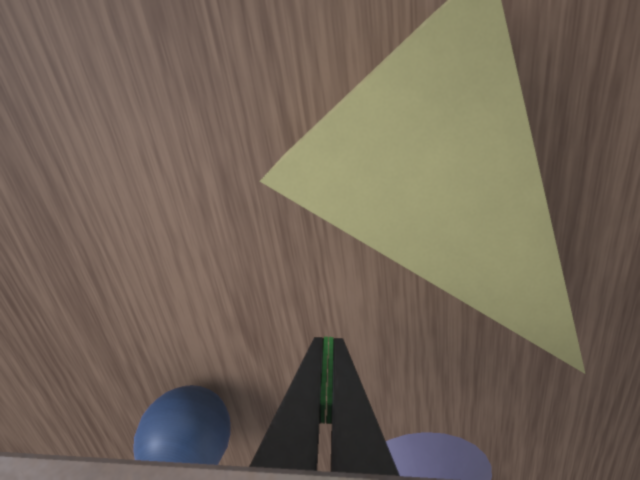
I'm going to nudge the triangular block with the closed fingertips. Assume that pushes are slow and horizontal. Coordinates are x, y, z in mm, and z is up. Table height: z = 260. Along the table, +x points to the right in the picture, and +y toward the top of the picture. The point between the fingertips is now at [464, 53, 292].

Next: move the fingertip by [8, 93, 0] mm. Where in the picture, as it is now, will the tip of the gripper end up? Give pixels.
[367, 23]

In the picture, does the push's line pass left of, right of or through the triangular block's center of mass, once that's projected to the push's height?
Left of it

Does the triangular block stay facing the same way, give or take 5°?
No
